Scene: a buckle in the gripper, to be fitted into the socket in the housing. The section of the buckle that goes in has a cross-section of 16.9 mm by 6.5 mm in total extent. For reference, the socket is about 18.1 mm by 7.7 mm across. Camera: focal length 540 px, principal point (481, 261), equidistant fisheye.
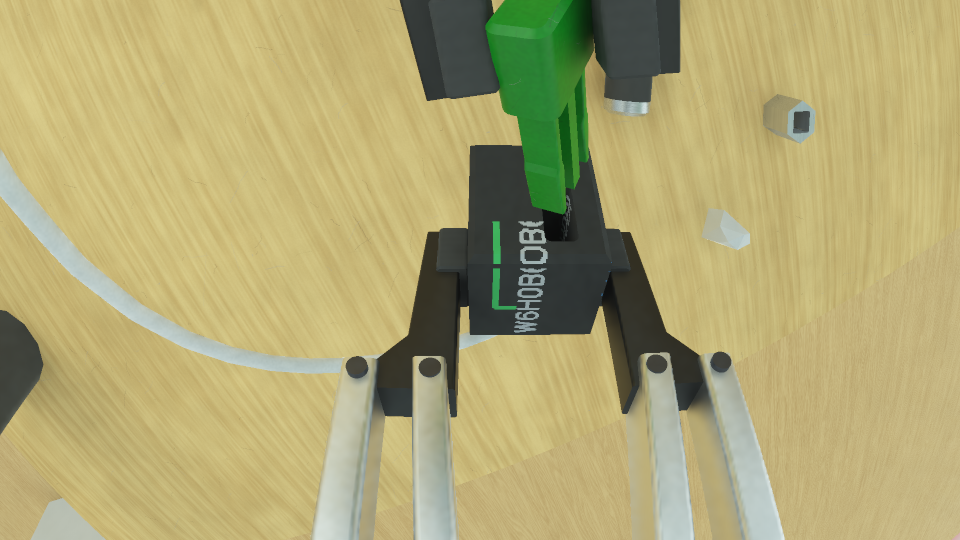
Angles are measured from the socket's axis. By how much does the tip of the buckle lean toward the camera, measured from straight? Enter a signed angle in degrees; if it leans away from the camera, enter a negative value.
-8°

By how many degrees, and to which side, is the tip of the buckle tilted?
9° to the right

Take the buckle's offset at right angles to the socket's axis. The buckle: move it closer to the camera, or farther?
Farther

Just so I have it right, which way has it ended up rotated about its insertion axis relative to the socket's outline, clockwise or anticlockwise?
Clockwise

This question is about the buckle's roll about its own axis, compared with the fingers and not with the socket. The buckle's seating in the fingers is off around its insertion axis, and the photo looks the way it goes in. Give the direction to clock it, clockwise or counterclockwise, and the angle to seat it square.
counterclockwise, 26°

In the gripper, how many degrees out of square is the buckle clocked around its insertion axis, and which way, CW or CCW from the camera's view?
26° CW

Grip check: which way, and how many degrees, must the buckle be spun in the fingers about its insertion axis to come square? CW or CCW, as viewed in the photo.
CCW 26°
